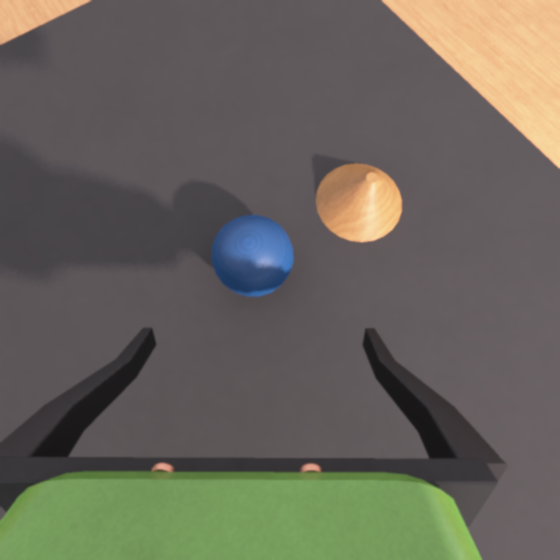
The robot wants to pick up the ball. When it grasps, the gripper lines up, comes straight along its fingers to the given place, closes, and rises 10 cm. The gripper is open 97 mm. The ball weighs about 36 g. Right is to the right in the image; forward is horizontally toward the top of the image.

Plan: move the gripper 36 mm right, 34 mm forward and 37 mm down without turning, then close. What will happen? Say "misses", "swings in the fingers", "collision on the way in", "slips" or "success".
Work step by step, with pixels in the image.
Open fingertips: [244, 281] and [399, 282]
Their height above the table: 16 mm
Way in: a finger hits the ball at [239, 288].
Answer: collision on the way in

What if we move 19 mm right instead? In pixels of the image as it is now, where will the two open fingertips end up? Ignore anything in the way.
[194, 336] and [404, 337]

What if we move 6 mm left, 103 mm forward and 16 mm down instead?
[173, 161] and [334, 162]

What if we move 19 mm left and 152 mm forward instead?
[148, 72] and [313, 72]

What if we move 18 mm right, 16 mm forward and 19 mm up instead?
[182, 296] and [419, 297]

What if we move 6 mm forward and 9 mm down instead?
[163, 325] and [357, 325]

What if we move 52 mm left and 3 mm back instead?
[40, 343] and [250, 343]

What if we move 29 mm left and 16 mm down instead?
[112, 337] and [298, 337]

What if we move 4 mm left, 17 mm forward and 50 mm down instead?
[184, 311] and [333, 311]
